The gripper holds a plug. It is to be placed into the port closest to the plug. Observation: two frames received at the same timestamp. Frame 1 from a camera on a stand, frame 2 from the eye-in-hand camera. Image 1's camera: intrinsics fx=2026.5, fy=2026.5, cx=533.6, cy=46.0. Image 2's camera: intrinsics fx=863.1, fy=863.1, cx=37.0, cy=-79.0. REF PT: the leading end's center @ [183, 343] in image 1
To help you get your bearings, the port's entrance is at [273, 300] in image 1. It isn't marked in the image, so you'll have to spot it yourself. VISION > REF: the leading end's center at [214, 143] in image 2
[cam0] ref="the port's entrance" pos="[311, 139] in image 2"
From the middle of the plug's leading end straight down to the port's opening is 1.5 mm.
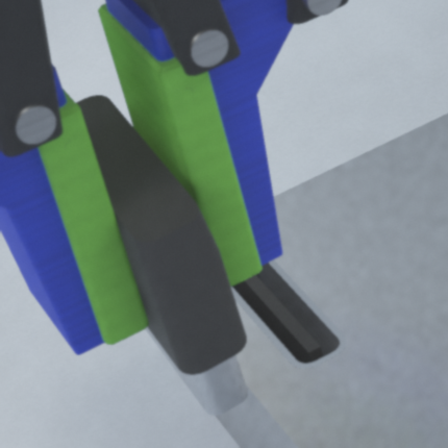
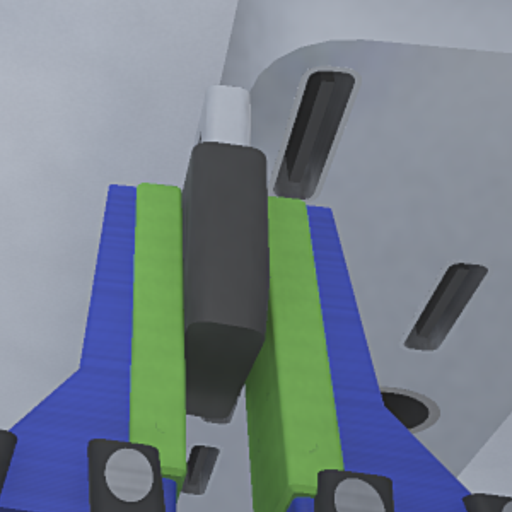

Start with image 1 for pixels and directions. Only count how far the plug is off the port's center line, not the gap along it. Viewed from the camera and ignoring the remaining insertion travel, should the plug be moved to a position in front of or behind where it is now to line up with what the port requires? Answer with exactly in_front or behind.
behind
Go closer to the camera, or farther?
Farther.
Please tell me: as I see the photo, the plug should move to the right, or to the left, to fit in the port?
To the right
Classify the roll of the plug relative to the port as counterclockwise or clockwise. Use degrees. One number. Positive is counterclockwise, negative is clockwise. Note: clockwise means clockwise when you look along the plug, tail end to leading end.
0
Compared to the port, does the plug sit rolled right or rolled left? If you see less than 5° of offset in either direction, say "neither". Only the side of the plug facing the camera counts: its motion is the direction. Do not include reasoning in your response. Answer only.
neither
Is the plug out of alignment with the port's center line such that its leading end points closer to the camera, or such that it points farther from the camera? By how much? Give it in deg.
Farther, 6°
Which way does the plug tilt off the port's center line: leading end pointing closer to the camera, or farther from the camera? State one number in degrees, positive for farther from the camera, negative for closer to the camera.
6
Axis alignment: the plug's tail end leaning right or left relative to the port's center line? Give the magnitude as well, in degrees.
Left, 1°
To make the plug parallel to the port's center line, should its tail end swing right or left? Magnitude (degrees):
Right, 1°
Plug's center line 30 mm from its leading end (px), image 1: [124, 174]
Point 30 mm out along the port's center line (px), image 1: [223, 117]
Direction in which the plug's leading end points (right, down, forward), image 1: [0.13, 0.77, 0.63]
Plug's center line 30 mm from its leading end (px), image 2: [210, 362]
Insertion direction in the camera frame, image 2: [0.12, -0.62, 0.78]
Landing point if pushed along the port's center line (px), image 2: [214, 135]
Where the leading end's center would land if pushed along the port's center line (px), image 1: [185, 352]
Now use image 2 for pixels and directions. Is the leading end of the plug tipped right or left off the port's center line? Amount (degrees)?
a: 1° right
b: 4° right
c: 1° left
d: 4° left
b
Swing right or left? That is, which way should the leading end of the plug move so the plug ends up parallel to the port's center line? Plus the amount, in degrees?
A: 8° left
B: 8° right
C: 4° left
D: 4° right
C
